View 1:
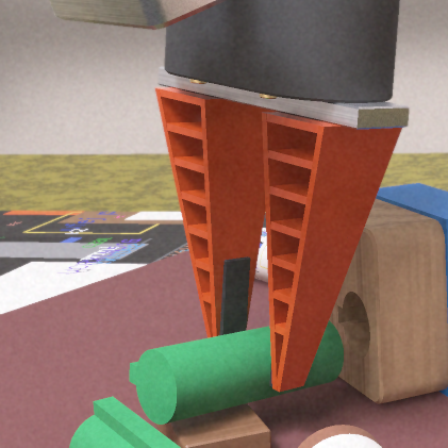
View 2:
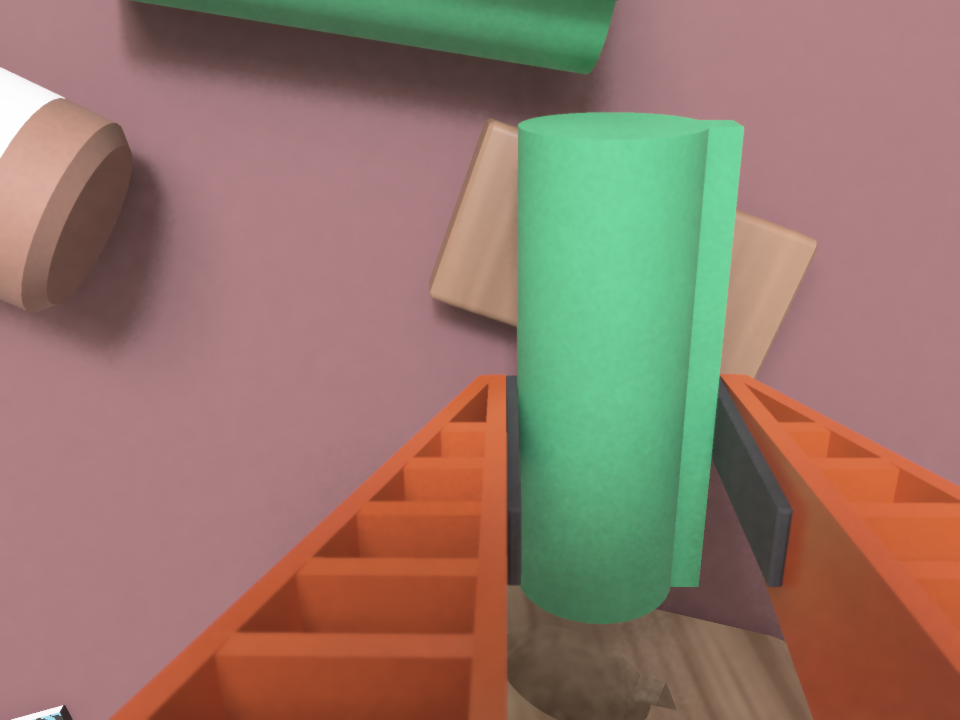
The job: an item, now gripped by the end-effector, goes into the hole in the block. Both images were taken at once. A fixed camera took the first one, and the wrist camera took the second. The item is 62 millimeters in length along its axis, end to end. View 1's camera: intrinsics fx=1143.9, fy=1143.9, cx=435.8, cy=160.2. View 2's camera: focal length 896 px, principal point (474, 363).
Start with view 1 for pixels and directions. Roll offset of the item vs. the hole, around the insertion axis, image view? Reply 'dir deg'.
cw 4.1
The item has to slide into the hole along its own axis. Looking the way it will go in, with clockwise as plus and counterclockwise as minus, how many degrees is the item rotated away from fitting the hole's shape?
+4.1°
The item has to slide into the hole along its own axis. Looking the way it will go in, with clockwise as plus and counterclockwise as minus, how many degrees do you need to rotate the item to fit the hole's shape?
-4.1°
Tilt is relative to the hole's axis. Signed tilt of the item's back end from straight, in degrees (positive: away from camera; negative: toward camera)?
-18.1°
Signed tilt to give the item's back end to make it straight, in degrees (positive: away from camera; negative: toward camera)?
+18.1°
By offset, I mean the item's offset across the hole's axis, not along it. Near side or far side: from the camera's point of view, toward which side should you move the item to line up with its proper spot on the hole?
Near side
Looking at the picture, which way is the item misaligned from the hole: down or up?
Down
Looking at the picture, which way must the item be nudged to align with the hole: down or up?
Up
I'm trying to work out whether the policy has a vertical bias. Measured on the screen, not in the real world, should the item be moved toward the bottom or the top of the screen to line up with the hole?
Top
